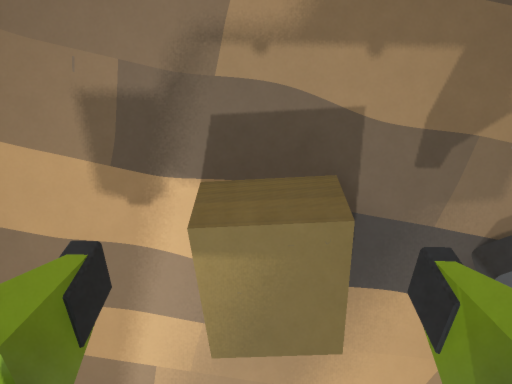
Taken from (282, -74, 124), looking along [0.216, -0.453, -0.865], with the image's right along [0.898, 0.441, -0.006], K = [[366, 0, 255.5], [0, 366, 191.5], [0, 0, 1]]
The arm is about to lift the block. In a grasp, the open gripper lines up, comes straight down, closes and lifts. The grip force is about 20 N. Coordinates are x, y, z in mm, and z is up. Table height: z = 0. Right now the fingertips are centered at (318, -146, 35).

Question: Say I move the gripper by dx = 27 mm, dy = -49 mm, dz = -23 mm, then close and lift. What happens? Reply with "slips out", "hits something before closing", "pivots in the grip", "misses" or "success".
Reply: success
